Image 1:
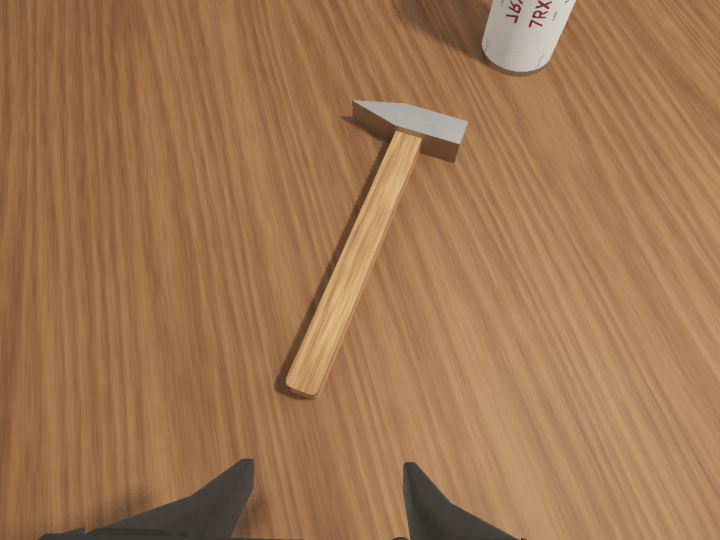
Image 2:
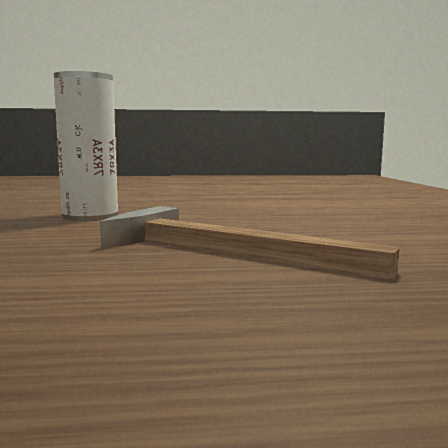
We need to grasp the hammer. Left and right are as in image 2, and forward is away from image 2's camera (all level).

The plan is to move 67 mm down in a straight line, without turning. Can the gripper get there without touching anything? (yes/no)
yes
